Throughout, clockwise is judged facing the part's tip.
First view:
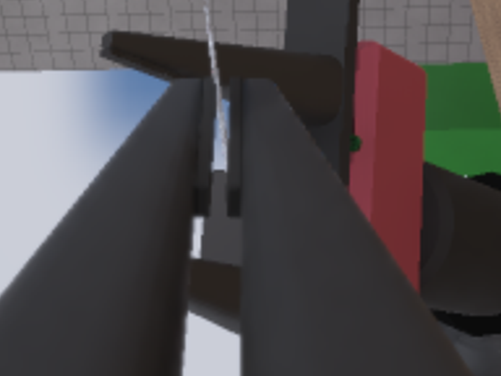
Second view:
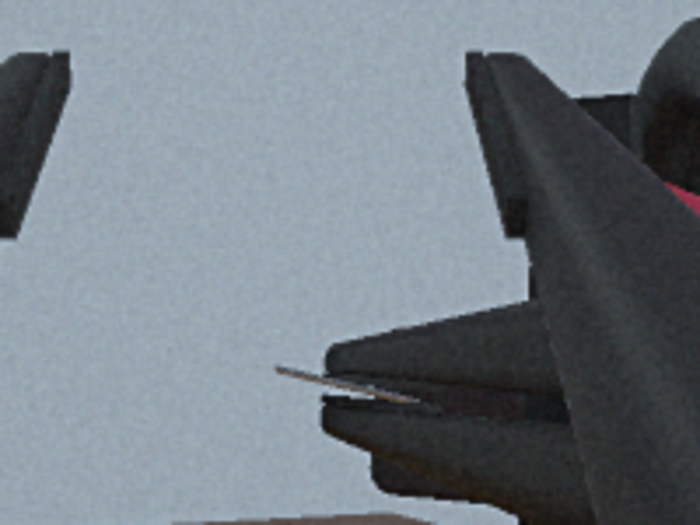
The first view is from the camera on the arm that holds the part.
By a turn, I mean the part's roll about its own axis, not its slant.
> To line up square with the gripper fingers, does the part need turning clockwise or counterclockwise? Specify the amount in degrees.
9 deg counterclockwise
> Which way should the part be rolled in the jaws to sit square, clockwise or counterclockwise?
counterclockwise
